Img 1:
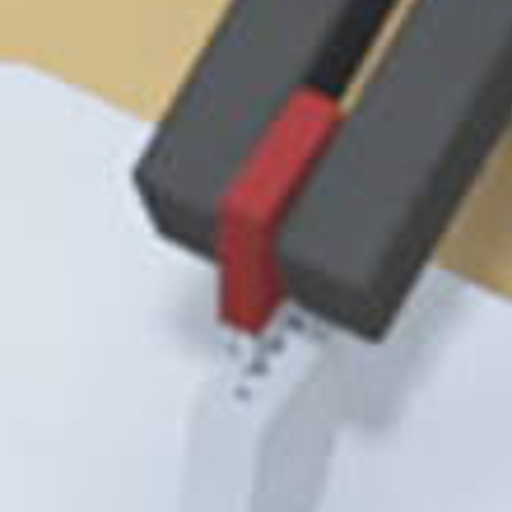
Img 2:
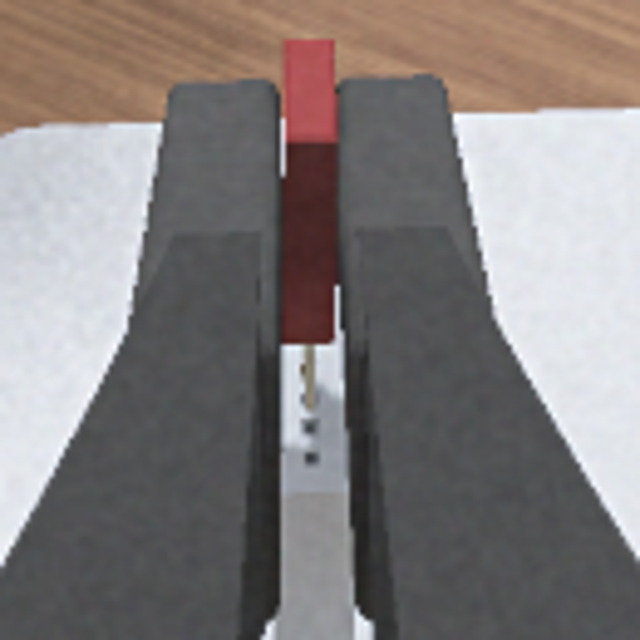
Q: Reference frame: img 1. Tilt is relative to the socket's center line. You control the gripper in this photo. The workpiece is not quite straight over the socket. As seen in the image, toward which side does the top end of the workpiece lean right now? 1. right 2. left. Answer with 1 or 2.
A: 2
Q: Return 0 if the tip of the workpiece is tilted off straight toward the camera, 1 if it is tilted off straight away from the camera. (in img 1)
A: 1
